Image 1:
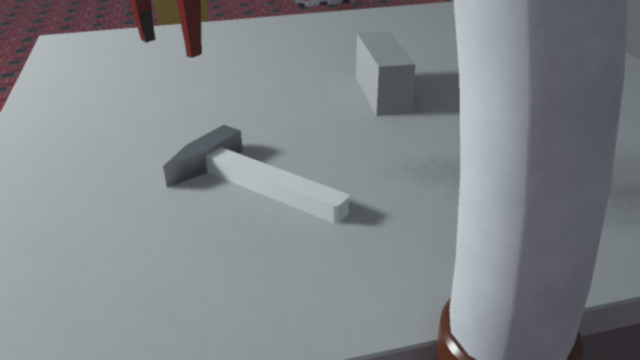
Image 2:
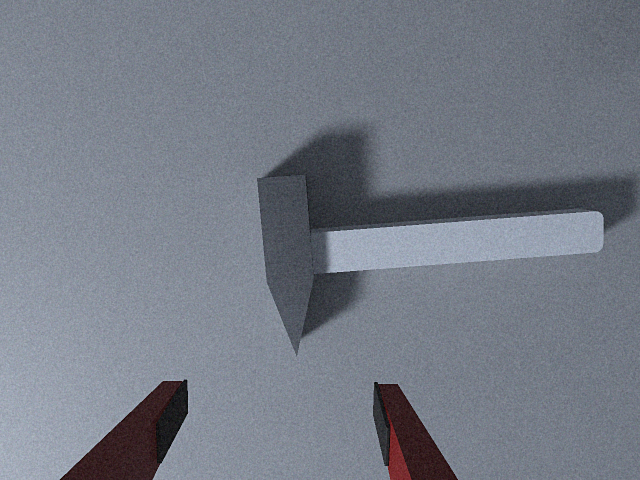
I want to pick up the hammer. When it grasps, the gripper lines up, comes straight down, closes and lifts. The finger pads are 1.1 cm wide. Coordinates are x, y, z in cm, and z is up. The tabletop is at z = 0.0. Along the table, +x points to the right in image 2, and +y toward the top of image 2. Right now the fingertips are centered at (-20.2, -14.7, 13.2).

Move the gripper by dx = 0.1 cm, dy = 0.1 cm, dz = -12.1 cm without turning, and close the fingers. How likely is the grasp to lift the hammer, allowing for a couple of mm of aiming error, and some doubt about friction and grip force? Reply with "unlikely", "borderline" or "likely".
borderline

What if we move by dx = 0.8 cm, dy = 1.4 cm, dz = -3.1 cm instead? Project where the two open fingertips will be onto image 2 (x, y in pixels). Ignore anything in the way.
(230, 320) and (385, 323)

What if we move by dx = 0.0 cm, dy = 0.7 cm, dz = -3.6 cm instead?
(211, 335) and (362, 337)

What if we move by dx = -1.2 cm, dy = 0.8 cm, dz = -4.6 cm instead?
(186, 325) and (329, 327)
